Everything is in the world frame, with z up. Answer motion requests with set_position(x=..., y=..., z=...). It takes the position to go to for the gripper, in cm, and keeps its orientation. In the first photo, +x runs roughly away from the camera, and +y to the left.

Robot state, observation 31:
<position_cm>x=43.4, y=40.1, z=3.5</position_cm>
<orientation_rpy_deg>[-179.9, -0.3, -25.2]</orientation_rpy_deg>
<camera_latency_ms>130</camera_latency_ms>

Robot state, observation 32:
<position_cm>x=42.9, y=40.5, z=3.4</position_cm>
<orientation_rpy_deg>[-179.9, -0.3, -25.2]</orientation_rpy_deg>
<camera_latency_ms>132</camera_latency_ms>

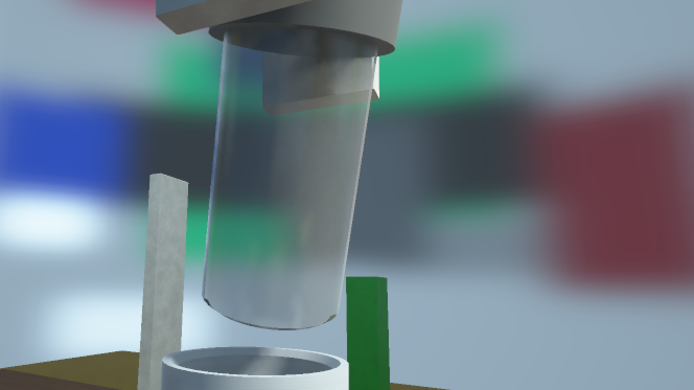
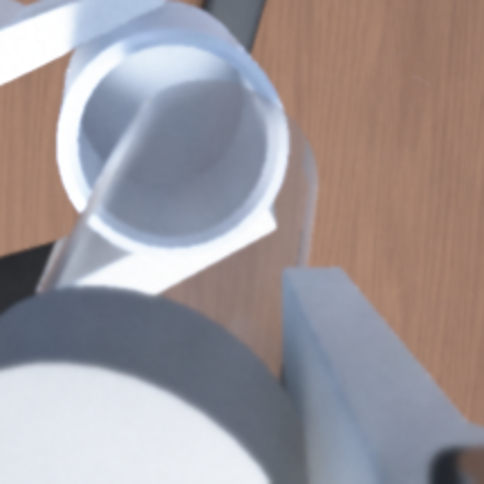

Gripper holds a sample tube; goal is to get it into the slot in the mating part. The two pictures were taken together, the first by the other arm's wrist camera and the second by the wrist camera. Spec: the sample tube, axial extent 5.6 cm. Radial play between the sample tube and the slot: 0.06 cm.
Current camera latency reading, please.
132 ms
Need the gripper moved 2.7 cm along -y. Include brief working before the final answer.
Now at x=42.9, y=40.5, z=3.4
Move by x=0.0, y=-2.7, z=0.0
x: 42.9 + 0.0 = 42.9
y: 40.5 - 2.7 = 37.8
z: 3.4 + 0.0 = 3.4
Answer: set_position(x=42.9, y=37.8, z=3.4)
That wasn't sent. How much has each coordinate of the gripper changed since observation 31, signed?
x=-0.5, y=0.4, z=-0.1
